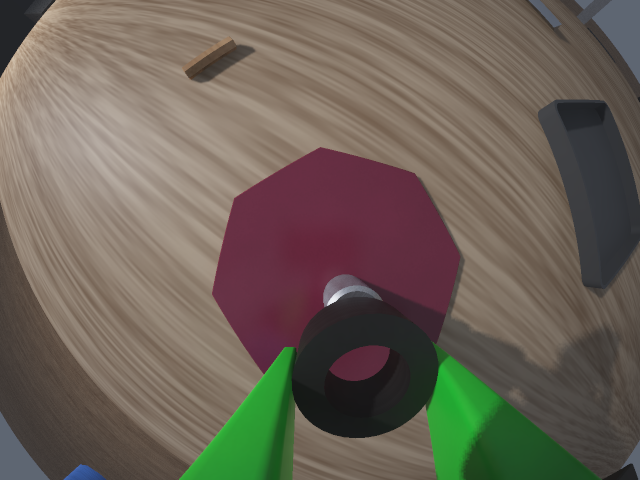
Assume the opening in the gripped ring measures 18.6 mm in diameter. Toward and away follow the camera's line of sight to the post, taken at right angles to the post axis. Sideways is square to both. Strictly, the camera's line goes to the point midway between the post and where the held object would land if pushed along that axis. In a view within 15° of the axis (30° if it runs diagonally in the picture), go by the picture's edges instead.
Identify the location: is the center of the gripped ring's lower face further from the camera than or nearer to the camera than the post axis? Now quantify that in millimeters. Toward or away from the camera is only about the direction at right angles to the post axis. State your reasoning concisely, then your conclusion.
Leading end at (357, 352), post at (356, 316)
Gap along the axis ≈ 1.8 mm
Pushed straight on, it lands at (356, 350)
Its miss has a component of 30.4 px further from the camera
Scale that way ≈ 3.3 px/mm
Offset = 30.4 / 3.3 = 9.2 mm
Answer: further, 9.2 mm

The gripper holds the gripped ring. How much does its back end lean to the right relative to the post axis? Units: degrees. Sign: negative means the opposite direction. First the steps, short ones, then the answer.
Leading end at (357, 352)
10 mm back along its center line: (362, 368)
If it were straight, that would be at (362, 368)
The difference has a component of 0.0 px to the left
At about 4.23 px/mm, that's 0.0 / 4.23 = 0.0 mm
Its back end leans asin(0.0 / 10) = 0° that way
Answer: 0
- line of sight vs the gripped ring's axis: 25°
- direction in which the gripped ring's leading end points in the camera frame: [0.00, 0.03, 1.00]
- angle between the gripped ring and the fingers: 30°
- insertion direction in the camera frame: [0.00, 0.03, 1.00]
